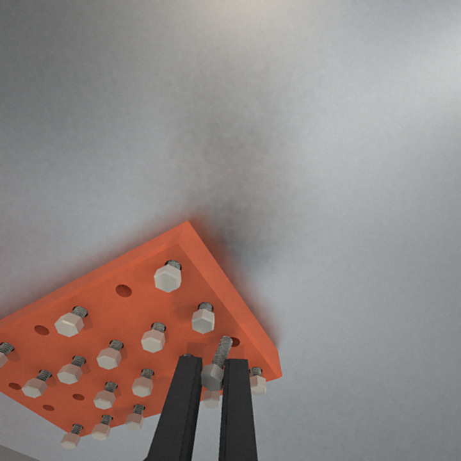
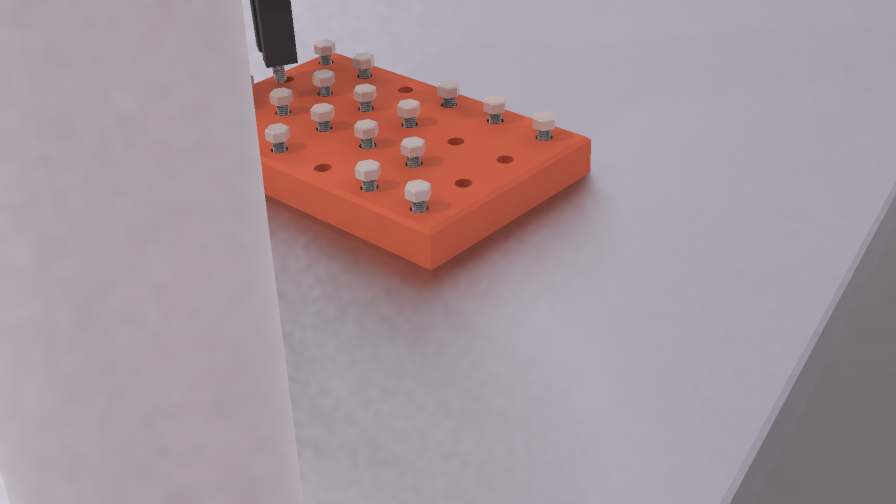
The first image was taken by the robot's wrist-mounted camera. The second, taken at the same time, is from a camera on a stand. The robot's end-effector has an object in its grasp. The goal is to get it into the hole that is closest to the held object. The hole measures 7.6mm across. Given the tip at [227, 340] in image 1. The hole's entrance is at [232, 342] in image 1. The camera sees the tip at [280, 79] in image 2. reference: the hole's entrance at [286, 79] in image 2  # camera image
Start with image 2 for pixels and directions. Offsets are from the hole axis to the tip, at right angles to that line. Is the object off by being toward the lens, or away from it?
Toward the lens, 3.4 mm.
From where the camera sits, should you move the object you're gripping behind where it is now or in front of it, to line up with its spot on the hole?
Behind
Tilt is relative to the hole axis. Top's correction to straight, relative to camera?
15° away from the camera.
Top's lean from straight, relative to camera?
15° toward the camera.
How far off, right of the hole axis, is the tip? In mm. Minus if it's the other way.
-2.8
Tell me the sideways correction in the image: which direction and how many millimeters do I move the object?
Right, 2.8 mm
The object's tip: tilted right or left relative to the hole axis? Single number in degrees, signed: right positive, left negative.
+4
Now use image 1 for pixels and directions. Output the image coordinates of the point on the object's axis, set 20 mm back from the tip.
[213, 376]
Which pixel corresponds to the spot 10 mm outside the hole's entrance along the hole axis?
[232, 360]
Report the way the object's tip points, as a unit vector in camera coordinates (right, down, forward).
[0.28, -0.32, 0.91]
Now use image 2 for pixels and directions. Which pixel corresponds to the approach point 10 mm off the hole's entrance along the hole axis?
[284, 60]
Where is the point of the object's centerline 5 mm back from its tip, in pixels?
[279, 71]
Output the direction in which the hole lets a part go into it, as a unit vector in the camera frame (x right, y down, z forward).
[0.04, 0.85, 0.53]
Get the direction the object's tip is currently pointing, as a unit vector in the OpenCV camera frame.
[0.07, 0.67, 0.74]
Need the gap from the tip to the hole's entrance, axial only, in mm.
1.6 mm
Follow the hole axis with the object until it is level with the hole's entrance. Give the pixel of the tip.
[281, 82]
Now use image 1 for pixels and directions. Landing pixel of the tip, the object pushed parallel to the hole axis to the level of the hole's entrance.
[227, 337]
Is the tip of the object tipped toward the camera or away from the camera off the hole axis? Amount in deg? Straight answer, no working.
away, 6°
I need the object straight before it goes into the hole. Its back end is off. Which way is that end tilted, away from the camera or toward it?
Toward the camera.
